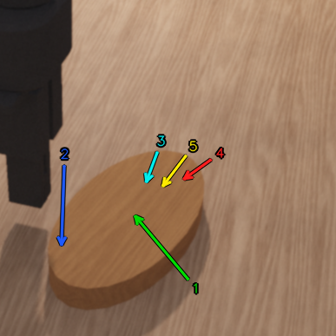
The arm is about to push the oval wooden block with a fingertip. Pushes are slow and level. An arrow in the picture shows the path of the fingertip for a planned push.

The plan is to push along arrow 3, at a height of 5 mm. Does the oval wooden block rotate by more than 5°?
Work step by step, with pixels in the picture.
The push goes from (157, 152) to (146, 181).
In the picture, it goes mostly down.
The center of mass is at (129, 223). Projected to the push's height, it's at (129, 228).
The push's line passes through the center of mass.
Pushing down, through the center of mass, slides it with almost no turn.
Answer: No
